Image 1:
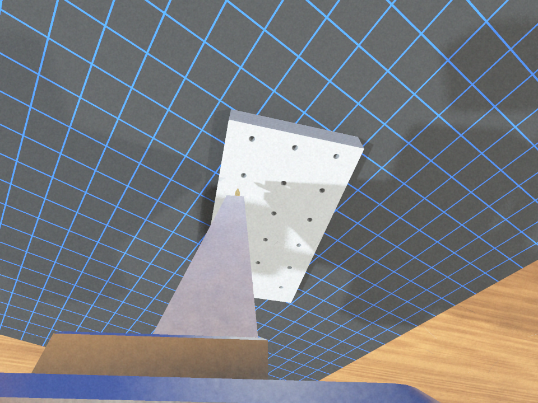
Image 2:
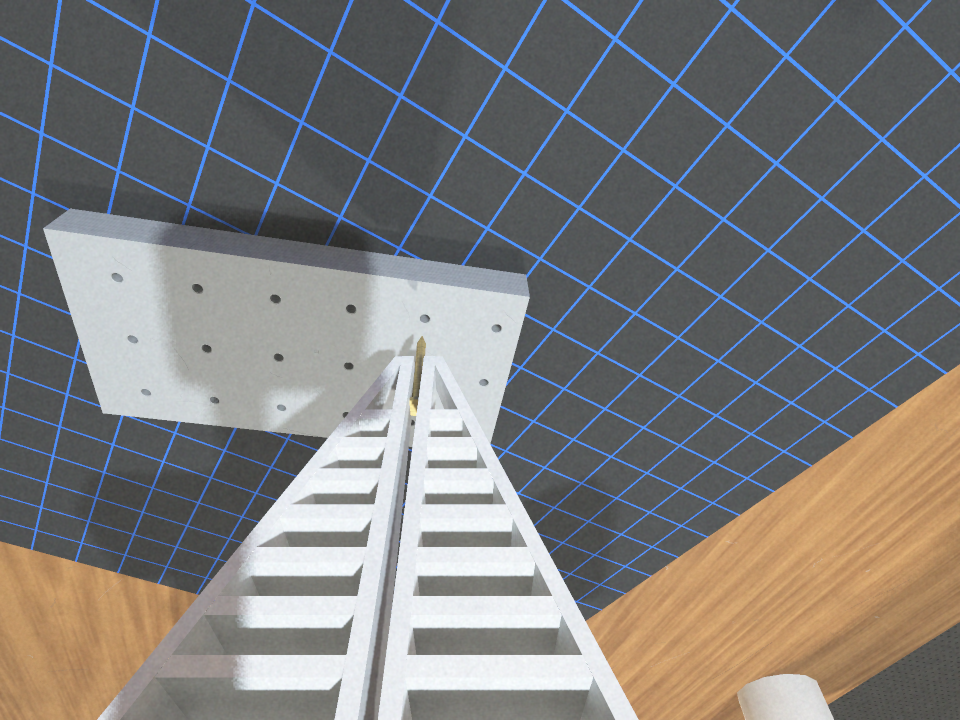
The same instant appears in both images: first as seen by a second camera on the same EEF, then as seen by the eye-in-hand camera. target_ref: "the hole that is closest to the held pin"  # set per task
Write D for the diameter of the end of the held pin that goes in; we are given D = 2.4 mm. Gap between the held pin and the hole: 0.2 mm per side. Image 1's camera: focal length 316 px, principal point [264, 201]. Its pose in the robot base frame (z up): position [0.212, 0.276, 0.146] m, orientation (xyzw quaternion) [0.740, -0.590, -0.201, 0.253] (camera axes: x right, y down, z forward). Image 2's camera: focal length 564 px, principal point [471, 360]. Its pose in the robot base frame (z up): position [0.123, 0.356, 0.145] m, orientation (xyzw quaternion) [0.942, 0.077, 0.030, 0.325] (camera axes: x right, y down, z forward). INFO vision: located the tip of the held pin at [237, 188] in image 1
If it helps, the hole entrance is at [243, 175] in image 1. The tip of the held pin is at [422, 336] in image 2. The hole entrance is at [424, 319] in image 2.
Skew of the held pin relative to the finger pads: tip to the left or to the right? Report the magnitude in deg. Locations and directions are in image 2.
1 degree left
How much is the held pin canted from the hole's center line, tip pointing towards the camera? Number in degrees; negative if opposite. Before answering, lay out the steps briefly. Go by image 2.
Tip at [422, 336]
20 mm back along its center line: [417, 385]
If it were straight, that would be at [416, 385]
The difference has a component of 0.0 px further from the camera
At about 3.2 px/mm, that's 0.0 / 3.2 = 0.0 mm
Its rear end leans asin(0.0 / 20) = 0° that way
So: 0
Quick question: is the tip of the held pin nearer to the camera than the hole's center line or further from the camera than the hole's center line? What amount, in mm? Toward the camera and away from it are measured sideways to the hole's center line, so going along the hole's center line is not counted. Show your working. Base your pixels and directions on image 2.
Image 2: tip at [422, 336], hole at [424, 319]
Image 1: tip at [237, 188], hole at [243, 175]
Let g be the gap along the axis, d the offset away from image 2's camera, and s the offset to the right in image 2
s ≈ -0.2 mm
In image 2 it looks 4.6 mm out along the axis: 0.56 g + 0.83 d = 4.6
In image 1 it looks -2.1 mm across the axis (right is positive): 1.0 d + 0.08 s = -2.1
Solving: g = 11.3 mm, d = -2.1 mm
So: 2.1 mm nearer
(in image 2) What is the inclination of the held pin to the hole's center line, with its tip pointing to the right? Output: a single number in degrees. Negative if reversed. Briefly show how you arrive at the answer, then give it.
Tip at [422, 336]
20 mm back along its center line: [417, 385]
If it were straight, that would be at [416, 385]
The difference has a component of 1.1 px to the right
At about 4.24 px/mm, that's 1.1 / 4.24 = 0.3 mm
Its rear end leans asin(0.3 / 20) = 1° that way, so its tip points to the left
So: -1
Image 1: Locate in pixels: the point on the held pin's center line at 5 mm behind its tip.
[237, 194]
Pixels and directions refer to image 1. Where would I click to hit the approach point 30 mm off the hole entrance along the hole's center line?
[240, 214]
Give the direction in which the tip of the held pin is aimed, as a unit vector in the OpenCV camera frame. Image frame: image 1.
[0.00, -0.60, 0.80]
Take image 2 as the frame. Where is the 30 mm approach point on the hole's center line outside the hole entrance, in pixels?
[417, 389]
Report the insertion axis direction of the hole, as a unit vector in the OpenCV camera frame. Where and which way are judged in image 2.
[-0.01, -0.62, 0.79]
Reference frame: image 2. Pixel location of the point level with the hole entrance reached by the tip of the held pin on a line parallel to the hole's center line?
[424, 312]
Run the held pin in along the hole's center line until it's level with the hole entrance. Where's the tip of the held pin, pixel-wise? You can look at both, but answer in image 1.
[239, 175]
